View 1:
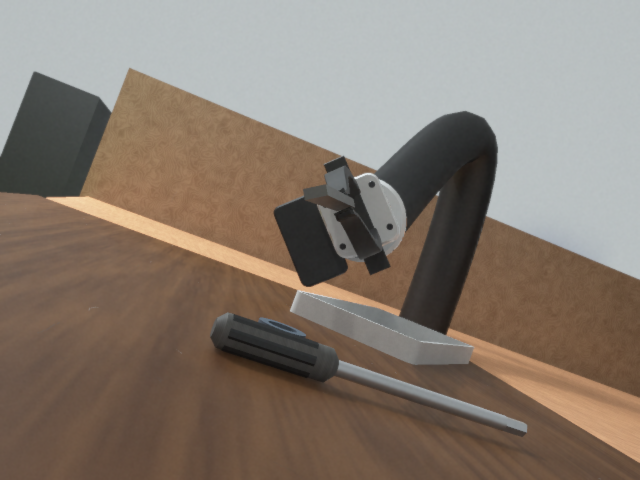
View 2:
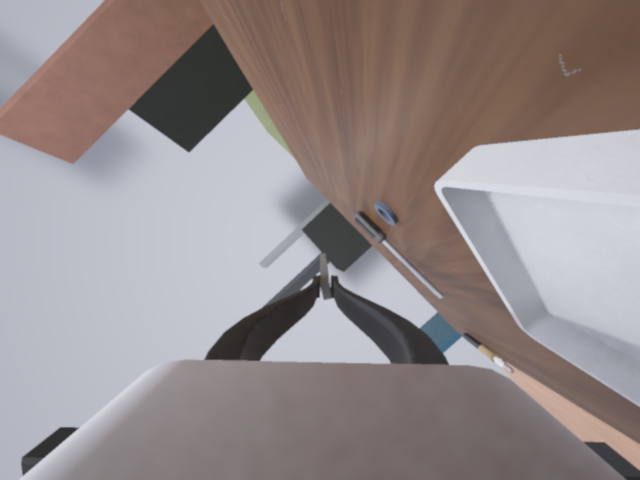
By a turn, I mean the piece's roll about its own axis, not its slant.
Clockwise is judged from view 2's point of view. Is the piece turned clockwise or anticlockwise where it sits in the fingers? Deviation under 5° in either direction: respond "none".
Anticlockwise

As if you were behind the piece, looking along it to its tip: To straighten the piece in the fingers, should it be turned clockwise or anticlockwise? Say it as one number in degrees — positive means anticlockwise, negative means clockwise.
-12.0

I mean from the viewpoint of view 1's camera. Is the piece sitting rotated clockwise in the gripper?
Yes

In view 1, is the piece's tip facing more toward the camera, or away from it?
Toward

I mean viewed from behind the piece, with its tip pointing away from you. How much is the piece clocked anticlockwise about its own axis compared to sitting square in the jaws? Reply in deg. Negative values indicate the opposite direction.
12.0
